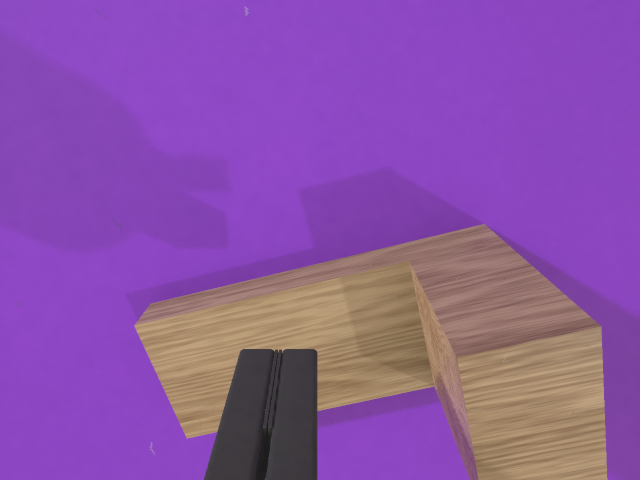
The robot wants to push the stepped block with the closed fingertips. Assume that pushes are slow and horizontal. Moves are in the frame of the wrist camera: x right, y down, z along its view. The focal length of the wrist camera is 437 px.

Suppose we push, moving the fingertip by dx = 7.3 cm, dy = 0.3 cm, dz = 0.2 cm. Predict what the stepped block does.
It slides, and turns clockwise by about 20° (seen from above).
